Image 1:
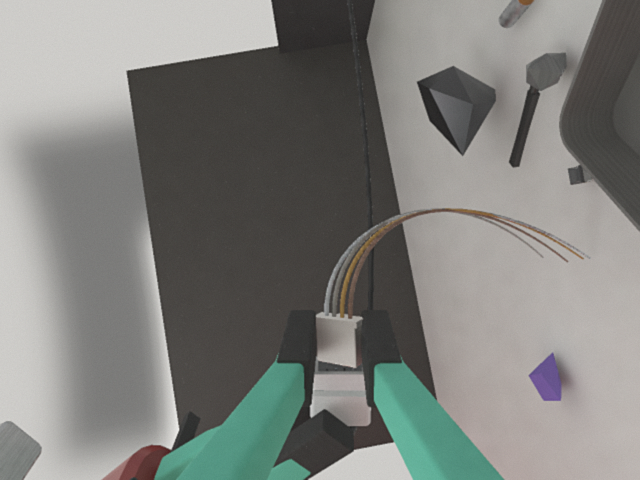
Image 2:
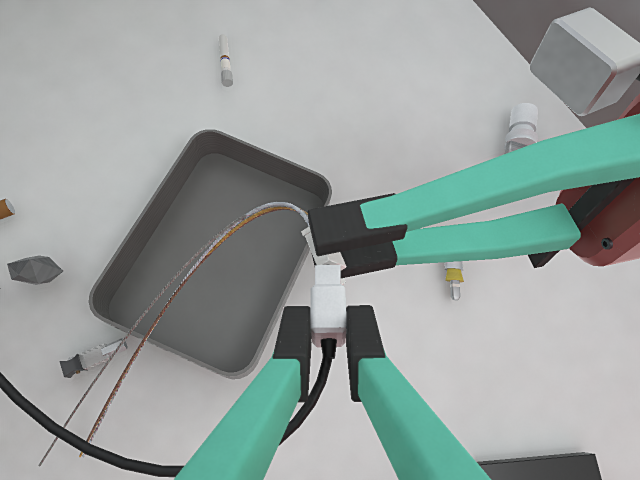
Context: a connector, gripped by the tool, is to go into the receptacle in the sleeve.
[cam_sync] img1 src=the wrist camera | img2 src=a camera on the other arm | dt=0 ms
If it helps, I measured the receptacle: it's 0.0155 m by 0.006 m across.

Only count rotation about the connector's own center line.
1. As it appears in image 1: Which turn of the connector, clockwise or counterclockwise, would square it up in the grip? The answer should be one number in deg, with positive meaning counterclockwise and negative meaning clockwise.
+30

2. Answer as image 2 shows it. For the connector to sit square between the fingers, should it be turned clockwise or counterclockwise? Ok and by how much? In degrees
Clockwise, 30°

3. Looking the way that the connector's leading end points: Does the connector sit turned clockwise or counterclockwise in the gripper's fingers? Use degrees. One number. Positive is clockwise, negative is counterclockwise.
+30

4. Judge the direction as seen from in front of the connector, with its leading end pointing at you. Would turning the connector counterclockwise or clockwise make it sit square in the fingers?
Clockwise

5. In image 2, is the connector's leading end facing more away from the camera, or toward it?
Toward
